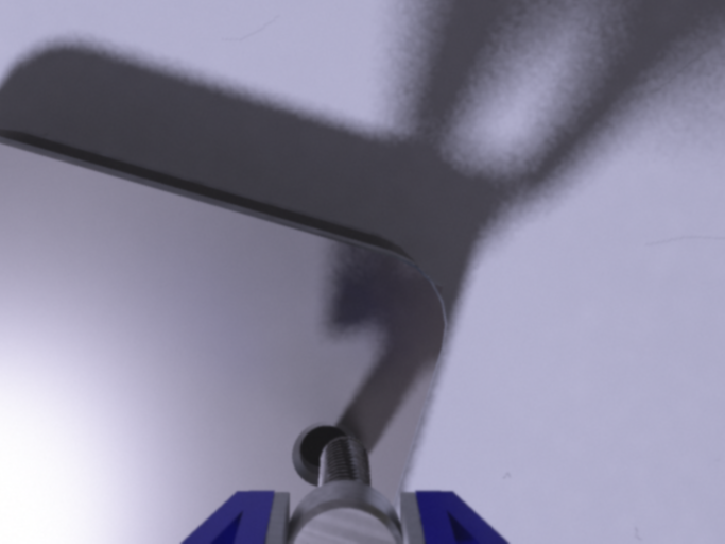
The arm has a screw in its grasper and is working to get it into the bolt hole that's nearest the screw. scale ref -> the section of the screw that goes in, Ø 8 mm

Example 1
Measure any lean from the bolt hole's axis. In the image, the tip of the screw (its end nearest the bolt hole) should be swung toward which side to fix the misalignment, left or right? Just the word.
left
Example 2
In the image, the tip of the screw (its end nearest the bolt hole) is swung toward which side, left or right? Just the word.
right
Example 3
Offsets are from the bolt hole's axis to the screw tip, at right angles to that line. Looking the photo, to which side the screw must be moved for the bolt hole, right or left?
Left
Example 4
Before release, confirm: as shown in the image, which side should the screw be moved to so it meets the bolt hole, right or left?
Left
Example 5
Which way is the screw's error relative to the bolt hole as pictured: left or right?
Right
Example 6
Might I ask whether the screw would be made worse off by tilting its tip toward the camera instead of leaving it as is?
No
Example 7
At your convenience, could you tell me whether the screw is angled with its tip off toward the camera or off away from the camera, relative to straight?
Away
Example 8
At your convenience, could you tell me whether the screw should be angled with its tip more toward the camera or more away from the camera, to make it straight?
Toward
